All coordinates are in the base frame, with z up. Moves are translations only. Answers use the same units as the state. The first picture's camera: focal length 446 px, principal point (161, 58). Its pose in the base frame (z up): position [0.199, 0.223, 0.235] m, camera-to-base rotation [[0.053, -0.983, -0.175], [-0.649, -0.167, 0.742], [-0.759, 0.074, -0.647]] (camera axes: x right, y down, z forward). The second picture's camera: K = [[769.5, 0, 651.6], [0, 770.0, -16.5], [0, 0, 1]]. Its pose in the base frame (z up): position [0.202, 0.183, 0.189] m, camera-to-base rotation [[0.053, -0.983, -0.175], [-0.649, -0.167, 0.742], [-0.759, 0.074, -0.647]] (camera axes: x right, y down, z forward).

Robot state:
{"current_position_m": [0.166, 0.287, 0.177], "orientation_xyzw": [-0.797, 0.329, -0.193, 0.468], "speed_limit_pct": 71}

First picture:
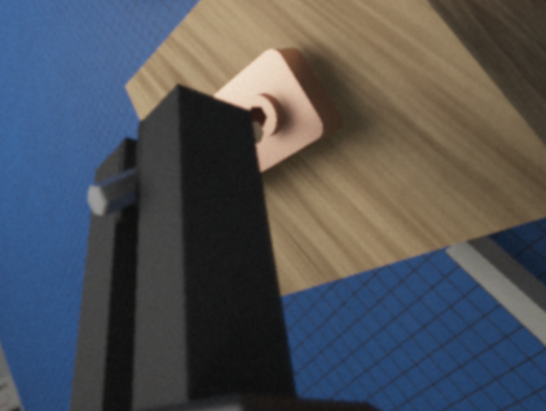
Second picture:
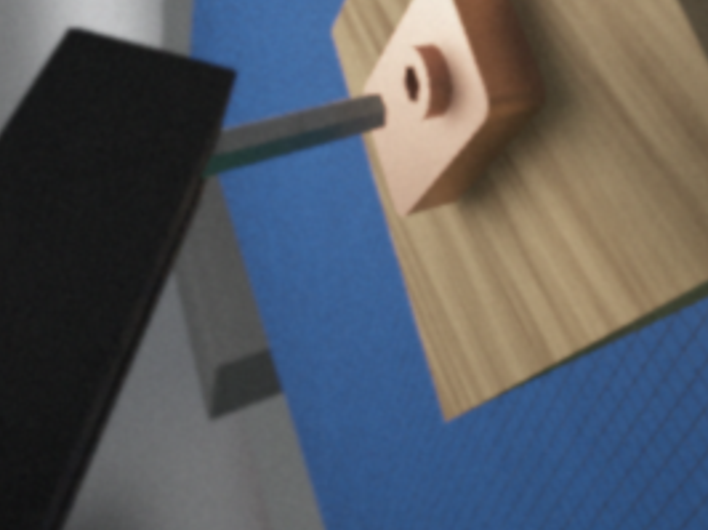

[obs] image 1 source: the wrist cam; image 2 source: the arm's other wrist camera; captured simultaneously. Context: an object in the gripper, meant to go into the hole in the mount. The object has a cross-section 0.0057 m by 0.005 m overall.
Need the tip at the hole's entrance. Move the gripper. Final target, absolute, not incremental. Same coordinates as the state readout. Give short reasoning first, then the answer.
Now at [0.166, 0.287, 0.177]
Move by [0.001, 0.005, -0.007]
x: 0.166 + 0.001 = 0.167
y: 0.287 + 0.005 = 0.292
z: 0.177 - 0.007 = 0.170
Final answer: [0.167, 0.292, 0.170]
